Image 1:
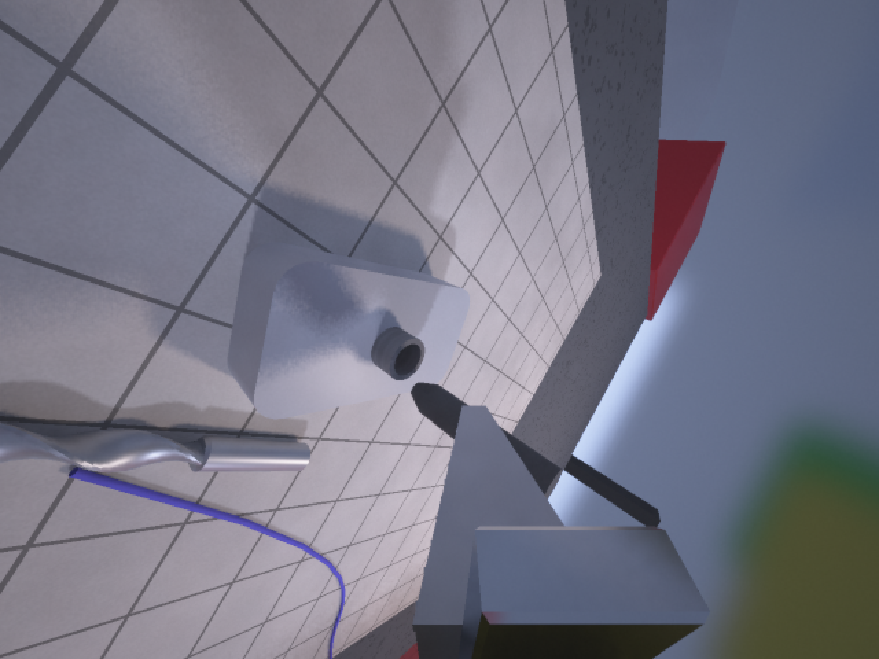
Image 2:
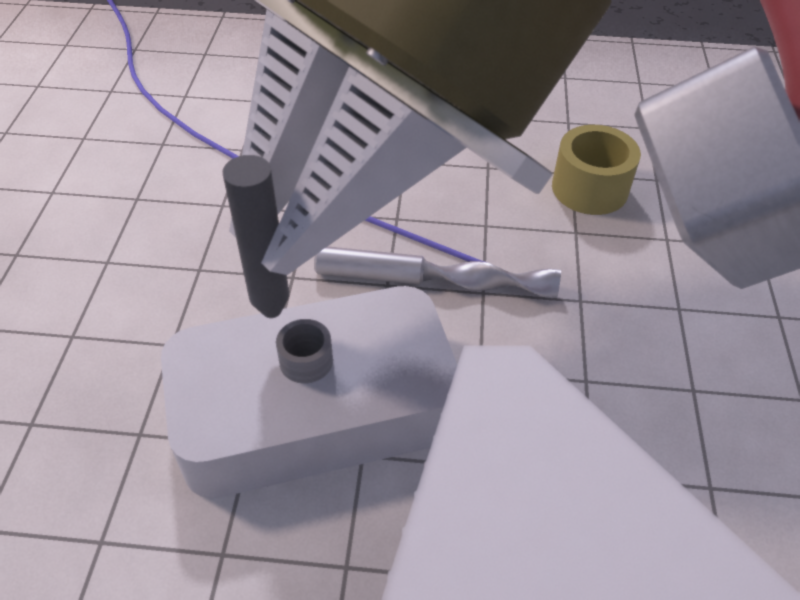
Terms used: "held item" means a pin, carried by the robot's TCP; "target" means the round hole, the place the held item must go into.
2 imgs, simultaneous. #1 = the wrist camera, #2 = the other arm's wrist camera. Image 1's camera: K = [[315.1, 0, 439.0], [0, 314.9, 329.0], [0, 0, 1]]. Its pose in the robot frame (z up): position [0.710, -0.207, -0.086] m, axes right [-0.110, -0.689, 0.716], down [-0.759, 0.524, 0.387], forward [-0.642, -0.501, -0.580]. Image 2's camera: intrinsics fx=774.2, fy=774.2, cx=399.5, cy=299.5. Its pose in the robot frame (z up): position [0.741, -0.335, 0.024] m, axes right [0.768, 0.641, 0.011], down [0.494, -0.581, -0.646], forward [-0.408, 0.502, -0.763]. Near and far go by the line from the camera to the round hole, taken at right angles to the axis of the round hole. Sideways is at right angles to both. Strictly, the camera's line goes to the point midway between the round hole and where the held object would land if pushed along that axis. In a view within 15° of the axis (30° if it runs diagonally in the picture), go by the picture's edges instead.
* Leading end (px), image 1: [416, 389]
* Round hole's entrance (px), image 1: [408, 359]
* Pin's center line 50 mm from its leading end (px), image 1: [541, 481]
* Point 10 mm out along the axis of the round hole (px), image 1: [428, 373]
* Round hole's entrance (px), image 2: [303, 340]
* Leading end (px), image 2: [272, 310]
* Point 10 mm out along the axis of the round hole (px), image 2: [300, 318]
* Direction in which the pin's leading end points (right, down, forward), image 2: [-0.01, 0.65, 0.76]
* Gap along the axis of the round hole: 2.1 mm
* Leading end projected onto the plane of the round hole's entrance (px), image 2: [272, 315]
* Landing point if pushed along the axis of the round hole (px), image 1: [412, 386]
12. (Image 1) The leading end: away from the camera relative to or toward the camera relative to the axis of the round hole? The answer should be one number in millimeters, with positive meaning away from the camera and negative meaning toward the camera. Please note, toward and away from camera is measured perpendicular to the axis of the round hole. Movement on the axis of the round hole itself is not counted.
11.6
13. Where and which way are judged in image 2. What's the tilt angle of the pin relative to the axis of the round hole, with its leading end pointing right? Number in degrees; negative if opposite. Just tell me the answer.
0
